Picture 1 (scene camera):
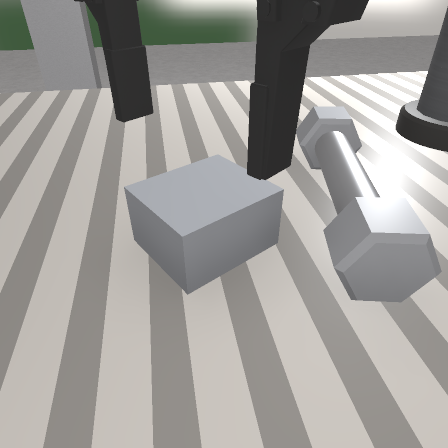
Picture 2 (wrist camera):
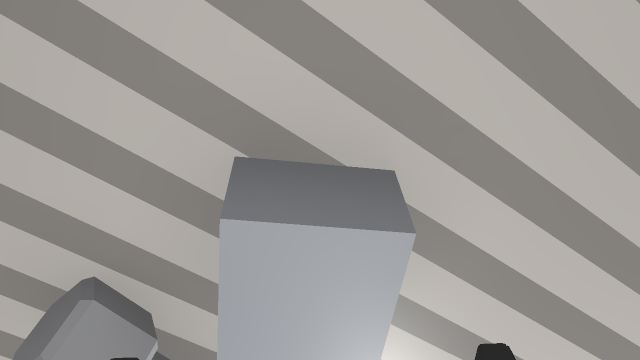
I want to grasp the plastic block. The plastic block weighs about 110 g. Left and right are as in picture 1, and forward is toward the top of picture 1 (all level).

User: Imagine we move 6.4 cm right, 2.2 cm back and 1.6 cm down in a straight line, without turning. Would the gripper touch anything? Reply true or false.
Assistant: false
